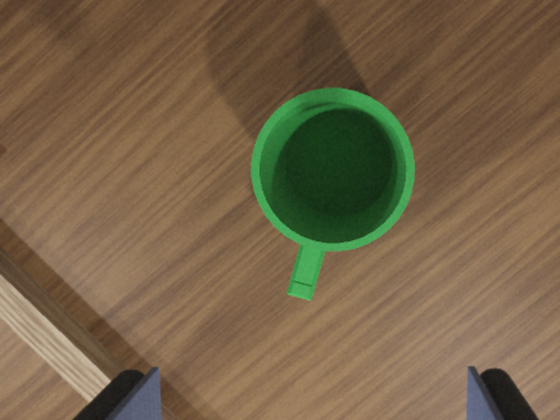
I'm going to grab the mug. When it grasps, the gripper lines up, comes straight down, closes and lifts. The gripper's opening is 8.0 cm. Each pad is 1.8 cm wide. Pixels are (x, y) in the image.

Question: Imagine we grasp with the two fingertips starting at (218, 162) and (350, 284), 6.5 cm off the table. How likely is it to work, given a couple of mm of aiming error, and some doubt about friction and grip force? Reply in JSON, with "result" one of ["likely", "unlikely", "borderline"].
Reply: {"result": "unlikely"}
